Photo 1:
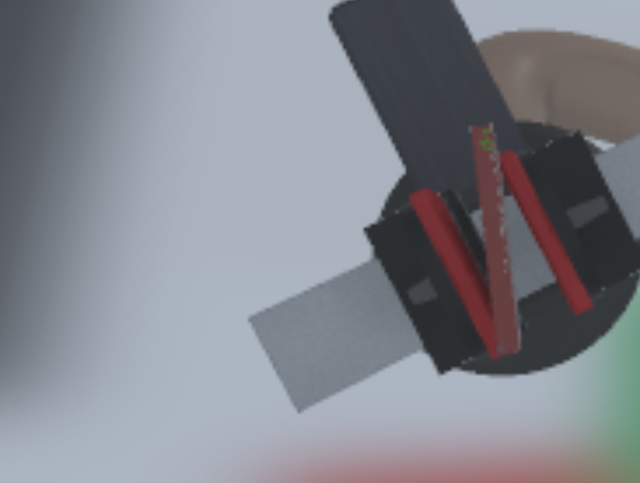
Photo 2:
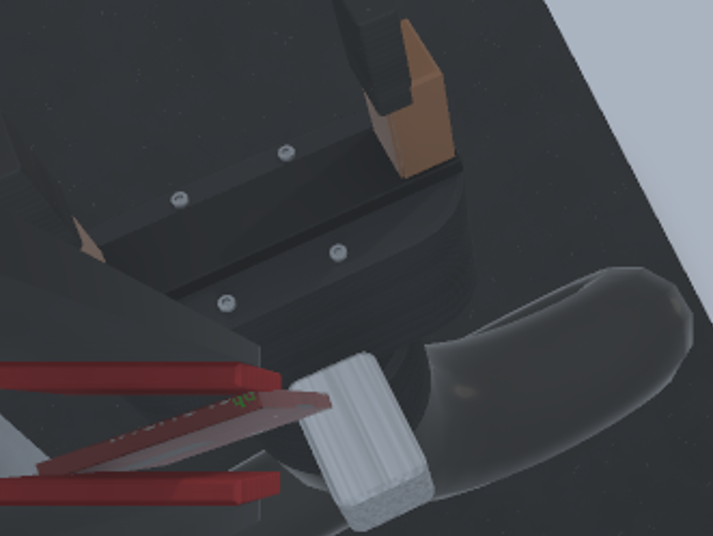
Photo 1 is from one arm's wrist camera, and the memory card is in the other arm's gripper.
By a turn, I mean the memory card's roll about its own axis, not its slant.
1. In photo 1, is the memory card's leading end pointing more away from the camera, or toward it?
Toward
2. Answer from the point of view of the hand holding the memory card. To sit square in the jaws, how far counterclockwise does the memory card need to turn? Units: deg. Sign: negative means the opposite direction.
-18.6
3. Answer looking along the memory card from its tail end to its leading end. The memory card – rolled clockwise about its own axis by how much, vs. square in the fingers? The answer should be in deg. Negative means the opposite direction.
-18.6
